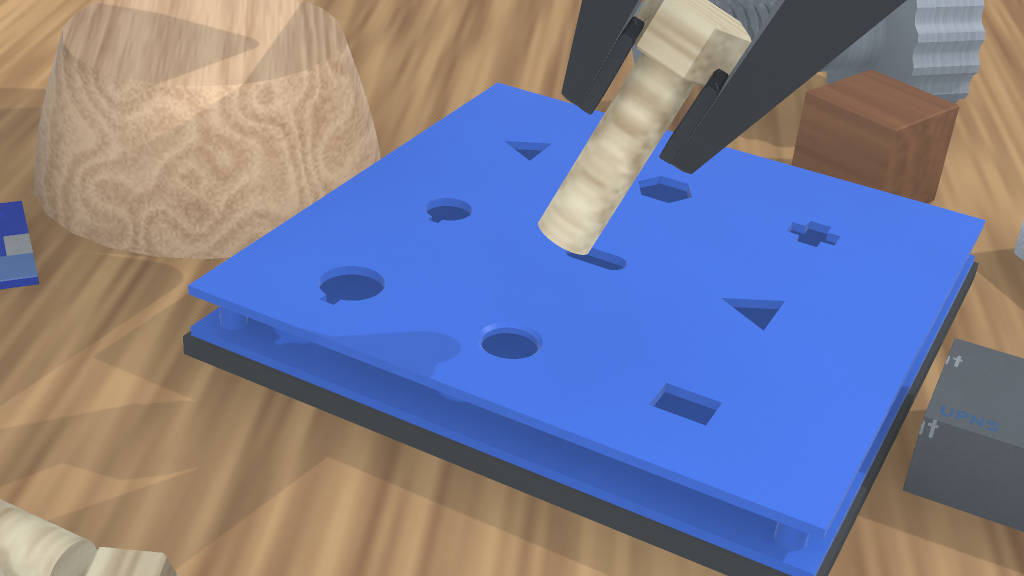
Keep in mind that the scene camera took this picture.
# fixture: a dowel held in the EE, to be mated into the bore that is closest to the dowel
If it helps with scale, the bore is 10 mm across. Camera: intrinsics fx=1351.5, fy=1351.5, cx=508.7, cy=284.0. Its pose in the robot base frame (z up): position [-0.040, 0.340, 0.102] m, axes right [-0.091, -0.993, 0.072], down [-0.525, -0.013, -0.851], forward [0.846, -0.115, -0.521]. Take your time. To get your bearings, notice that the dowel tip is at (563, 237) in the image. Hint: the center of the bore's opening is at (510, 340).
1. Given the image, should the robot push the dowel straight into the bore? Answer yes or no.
No. Swing the dowel's top 24 degrees to the left and 7 degrees nearer to the camera, pivoting on its bottom. Move the dowel 7.3 mm to the left and 1.5 mm nearer to the camera. Then slide it straight in.

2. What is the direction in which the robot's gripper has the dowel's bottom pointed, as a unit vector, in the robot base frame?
[-0.04, 0.42, -0.91]

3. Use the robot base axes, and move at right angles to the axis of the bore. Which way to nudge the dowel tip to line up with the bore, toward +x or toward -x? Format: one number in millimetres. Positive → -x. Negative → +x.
0.3

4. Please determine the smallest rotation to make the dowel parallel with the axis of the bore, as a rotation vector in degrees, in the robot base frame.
[-25, -2, 0]

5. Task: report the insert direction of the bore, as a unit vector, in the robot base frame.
[0.00, 0.00, -1.00]
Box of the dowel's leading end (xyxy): [538, 219, 589, 254]
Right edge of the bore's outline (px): (538, 343)
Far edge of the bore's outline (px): (511, 324)
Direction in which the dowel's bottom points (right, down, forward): [-0.48, 0.78, 0.39]
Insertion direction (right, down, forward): [-0.07, 0.85, 0.52]
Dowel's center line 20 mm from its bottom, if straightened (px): (575, 126)
